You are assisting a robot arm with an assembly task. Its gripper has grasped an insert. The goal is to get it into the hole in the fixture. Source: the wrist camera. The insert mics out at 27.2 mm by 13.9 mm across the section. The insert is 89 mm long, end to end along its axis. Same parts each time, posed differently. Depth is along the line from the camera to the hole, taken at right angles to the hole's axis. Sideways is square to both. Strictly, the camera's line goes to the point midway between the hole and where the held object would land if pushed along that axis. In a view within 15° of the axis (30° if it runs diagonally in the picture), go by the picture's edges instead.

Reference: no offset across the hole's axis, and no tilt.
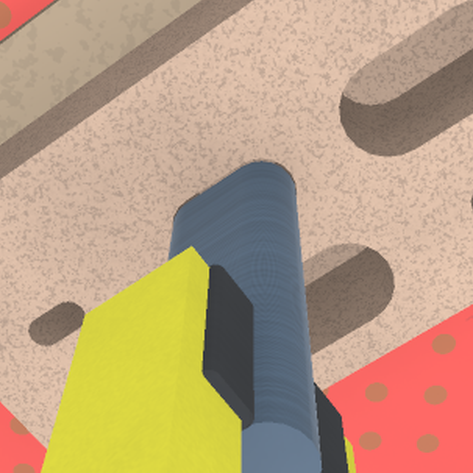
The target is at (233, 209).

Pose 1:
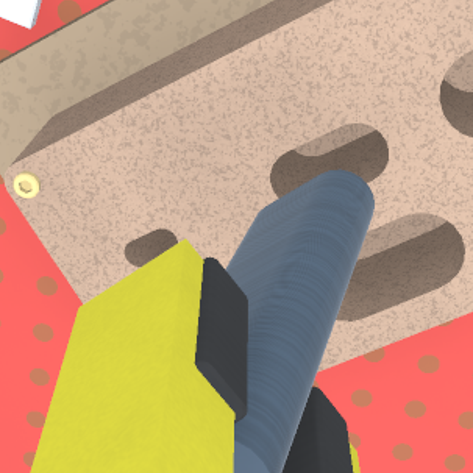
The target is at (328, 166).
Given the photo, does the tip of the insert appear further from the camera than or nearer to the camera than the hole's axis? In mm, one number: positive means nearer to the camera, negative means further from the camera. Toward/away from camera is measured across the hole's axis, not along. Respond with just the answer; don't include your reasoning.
-1.2

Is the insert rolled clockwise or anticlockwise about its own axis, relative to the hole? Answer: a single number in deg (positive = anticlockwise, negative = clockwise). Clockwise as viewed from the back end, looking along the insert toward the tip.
7.7

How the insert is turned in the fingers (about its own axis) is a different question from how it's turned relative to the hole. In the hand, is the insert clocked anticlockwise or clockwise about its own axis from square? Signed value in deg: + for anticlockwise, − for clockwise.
2.0

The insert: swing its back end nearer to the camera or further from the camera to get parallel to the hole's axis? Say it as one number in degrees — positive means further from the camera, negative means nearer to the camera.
-1.2

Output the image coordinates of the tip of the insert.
(312, 218)

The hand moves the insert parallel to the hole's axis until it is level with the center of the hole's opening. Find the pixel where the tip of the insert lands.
(320, 170)

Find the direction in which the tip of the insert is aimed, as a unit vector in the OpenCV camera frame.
[0.24, -0.47, 0.85]

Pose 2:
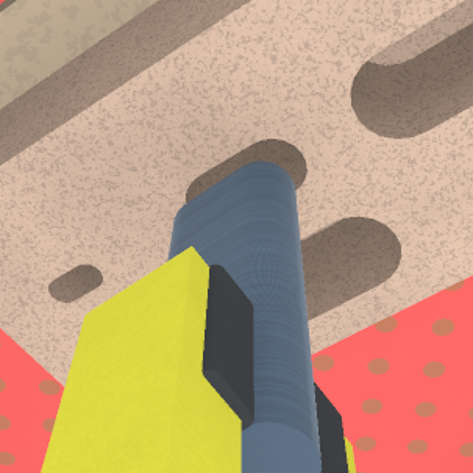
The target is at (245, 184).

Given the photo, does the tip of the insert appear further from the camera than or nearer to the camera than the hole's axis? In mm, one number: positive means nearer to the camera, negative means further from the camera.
-1.3

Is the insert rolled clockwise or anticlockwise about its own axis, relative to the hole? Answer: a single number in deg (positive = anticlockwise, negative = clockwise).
0.0

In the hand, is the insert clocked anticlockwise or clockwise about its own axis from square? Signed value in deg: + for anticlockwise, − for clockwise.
0.0

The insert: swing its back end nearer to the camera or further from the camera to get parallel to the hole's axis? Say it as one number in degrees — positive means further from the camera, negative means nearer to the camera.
10.3

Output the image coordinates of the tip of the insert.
(233, 211)

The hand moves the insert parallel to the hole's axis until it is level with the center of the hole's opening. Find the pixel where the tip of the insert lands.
(235, 189)

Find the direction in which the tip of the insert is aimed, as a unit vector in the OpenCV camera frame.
[0.00, -0.47, 0.88]

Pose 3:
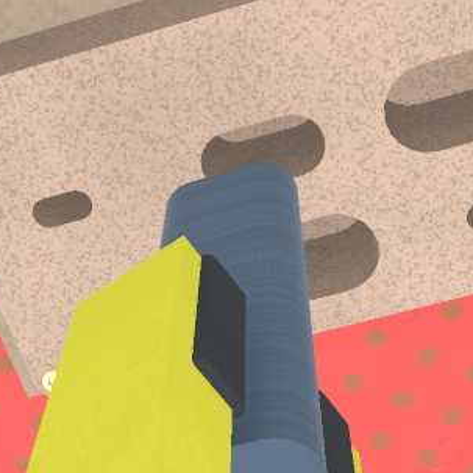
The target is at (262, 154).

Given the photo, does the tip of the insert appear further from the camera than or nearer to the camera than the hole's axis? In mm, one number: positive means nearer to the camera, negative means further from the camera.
-2.5

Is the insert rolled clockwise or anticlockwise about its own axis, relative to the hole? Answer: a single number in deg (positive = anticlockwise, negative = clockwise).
0.9

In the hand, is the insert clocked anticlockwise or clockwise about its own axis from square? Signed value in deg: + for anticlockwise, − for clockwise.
-17.9

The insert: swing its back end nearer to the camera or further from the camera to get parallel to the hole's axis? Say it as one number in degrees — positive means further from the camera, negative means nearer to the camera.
-1.3

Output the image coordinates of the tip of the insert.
(231, 203)

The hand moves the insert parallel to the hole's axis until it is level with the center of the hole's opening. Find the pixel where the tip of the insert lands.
(233, 165)

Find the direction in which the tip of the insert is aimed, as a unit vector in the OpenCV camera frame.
[0.00, -0.50, 0.87]

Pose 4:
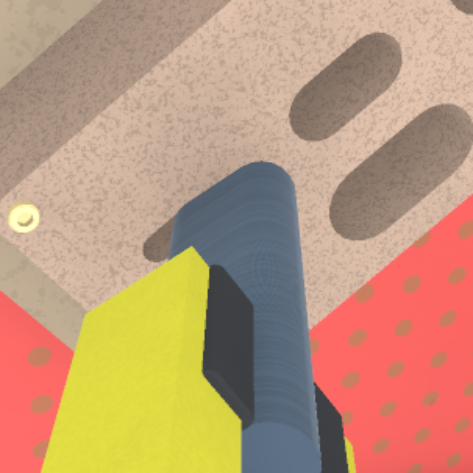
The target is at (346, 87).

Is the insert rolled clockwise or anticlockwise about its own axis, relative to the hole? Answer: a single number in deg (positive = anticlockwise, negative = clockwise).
0.0

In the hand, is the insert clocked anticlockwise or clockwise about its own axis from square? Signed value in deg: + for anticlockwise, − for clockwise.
0.0

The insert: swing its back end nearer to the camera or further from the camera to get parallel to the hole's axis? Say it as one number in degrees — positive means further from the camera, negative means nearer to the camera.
21.7

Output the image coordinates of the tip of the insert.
(233, 211)

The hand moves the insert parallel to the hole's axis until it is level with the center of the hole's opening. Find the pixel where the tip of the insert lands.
(224, 200)

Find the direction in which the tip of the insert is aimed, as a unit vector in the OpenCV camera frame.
[0.00, -0.47, 0.88]

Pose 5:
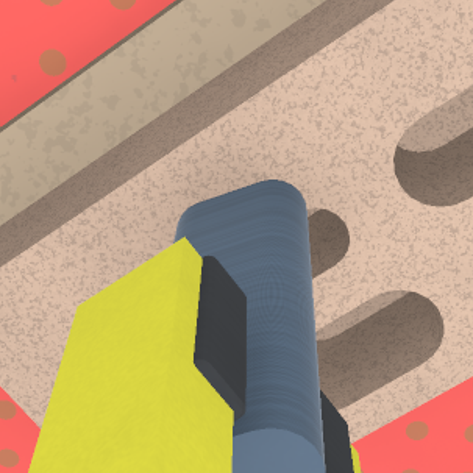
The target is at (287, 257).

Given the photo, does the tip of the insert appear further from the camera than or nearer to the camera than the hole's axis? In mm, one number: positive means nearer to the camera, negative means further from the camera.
8.0

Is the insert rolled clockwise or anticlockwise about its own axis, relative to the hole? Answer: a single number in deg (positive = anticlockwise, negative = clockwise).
-14.7

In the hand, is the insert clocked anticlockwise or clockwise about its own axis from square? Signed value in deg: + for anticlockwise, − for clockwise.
-14.7

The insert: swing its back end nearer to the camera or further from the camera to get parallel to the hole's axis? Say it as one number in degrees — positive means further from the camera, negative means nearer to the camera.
1.0

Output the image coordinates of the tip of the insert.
(241, 222)

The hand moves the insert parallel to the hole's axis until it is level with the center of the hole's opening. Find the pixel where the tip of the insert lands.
(241, 221)

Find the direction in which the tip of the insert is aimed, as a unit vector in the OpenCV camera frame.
[0.02, -0.45, 0.89]
